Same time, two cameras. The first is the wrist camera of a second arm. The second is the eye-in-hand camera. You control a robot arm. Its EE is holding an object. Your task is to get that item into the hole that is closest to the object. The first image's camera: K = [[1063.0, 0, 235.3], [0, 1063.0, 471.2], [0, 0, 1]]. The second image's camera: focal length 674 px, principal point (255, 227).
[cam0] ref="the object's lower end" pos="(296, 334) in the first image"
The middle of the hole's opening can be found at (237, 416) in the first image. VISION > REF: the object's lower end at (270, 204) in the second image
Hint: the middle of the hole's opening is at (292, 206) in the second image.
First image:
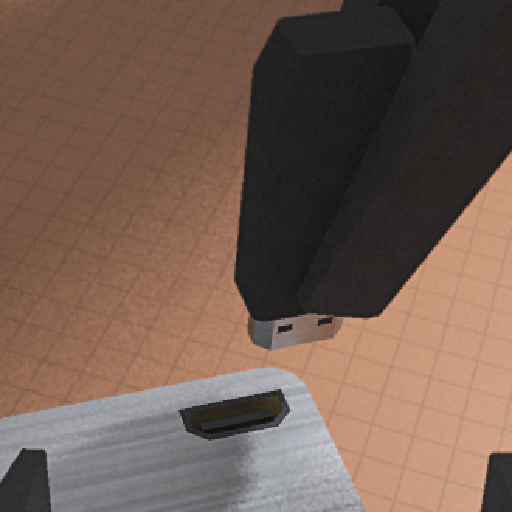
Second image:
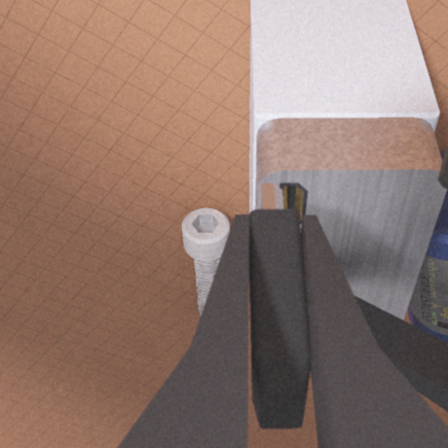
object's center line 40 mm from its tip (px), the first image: (334, 96)
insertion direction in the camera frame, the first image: [-0.07, 0.61, 0.79]
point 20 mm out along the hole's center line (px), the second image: (297, 273)
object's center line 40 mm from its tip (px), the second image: (279, 367)
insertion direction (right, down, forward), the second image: [-0.02, -0.76, 0.65]
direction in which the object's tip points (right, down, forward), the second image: [-0.03, -0.76, 0.65]
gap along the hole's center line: 8.8 mm
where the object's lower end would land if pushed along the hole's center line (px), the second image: (269, 175)
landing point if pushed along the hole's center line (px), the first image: (290, 375)

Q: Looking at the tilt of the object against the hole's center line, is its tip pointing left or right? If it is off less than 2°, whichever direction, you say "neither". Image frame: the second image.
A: neither

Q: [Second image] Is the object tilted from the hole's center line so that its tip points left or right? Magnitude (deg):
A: 0°

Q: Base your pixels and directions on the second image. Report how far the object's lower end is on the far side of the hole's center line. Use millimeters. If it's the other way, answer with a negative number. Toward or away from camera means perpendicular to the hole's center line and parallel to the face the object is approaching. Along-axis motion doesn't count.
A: -10.9

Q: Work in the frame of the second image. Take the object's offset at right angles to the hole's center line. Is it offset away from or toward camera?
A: Toward

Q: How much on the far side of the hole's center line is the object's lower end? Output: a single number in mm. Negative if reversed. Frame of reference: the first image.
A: 9.6
